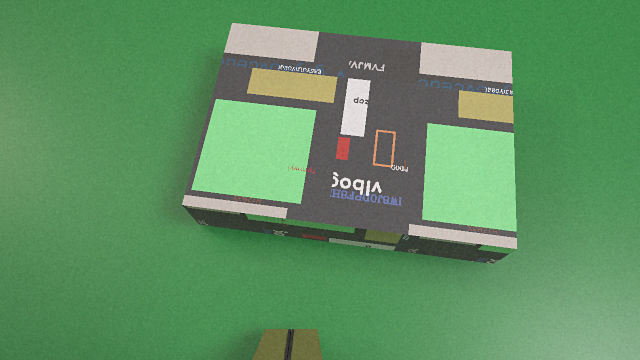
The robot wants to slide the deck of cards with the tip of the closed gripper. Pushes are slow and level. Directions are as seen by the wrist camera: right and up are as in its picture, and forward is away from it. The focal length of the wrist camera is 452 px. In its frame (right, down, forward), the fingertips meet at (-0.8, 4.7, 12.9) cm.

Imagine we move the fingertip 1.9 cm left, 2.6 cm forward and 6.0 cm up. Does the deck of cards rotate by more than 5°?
Yes

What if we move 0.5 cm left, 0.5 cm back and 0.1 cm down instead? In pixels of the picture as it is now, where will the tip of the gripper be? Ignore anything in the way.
(273, 357)

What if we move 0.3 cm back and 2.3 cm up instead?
(290, 267)
